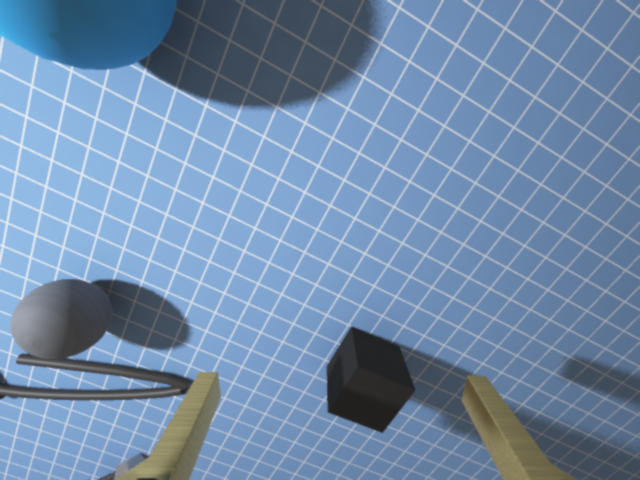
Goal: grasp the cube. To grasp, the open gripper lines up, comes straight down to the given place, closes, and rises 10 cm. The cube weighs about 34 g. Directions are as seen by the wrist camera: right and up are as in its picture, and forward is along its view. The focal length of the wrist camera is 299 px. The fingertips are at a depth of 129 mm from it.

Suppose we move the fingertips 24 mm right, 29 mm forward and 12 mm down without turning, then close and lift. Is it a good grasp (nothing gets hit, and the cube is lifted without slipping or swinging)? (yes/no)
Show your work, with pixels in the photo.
Open fingertips: [283, 380] and [482, 383]
Their height above the table: 27 mm
Way in: clear.
The fingers overlap it by 7 mm from their tips.
Width at the pads: 40 mm
Once gripped, the pads press on it about 10° from head-on.
Weight: about 34 g
Center of mass: [366, 376], 7 mm horizontally from the middle of where it's gripped
The pads can hold that.
Answer: yes

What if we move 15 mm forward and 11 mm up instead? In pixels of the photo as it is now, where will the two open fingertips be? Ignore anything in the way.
[230, 347] and [448, 350]

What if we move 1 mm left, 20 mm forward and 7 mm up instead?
[230, 352] and [442, 355]
